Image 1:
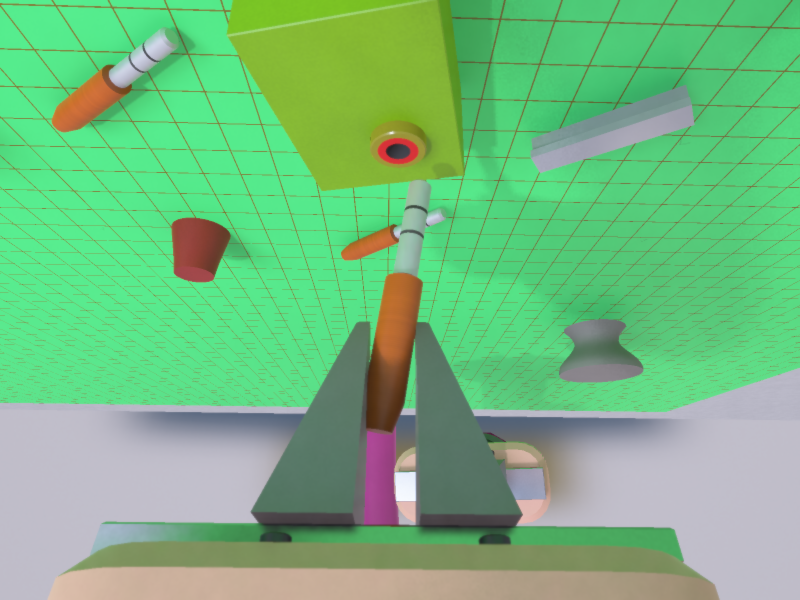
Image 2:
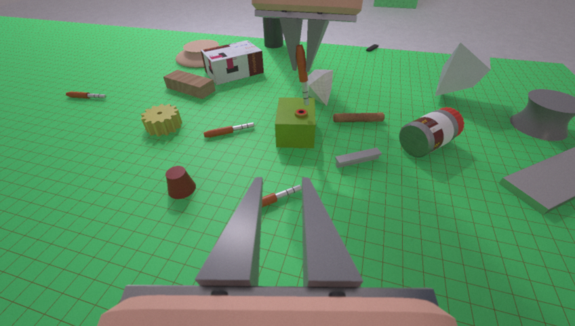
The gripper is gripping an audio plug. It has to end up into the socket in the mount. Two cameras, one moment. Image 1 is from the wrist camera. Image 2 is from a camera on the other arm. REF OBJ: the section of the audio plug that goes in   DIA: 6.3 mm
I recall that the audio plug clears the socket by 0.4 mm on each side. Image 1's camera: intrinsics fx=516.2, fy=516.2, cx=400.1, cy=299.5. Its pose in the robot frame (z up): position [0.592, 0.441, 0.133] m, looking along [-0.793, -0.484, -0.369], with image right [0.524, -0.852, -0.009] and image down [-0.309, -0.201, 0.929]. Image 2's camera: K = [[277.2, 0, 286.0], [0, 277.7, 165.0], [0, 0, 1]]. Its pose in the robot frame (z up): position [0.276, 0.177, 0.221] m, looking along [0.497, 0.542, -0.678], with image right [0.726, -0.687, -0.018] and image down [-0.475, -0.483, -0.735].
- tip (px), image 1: (420, 184)
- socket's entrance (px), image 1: (398, 151)
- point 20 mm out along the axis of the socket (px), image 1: (397, 212)
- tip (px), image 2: (306, 104)
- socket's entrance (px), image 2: (301, 111)
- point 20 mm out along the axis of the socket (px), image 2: (301, 97)
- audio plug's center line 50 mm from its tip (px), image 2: (301, 62)
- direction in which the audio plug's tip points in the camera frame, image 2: [0.16, 0.76, 0.63]
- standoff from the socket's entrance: 11 mm
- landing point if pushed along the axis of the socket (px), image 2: (306, 112)
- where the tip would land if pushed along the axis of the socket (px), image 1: (420, 152)

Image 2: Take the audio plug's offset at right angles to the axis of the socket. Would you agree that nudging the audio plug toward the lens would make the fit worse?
Yes

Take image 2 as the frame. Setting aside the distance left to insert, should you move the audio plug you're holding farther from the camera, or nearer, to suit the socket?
Farther

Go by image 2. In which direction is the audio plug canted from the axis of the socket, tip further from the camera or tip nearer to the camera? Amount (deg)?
nearer, 2 degrees

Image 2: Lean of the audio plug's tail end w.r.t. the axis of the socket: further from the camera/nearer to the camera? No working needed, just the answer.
further

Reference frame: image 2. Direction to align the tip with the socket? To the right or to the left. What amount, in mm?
left, 6 mm

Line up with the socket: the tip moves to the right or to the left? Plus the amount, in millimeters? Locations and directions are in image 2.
left, 6 mm

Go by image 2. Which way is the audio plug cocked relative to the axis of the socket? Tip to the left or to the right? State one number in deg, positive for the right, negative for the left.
8
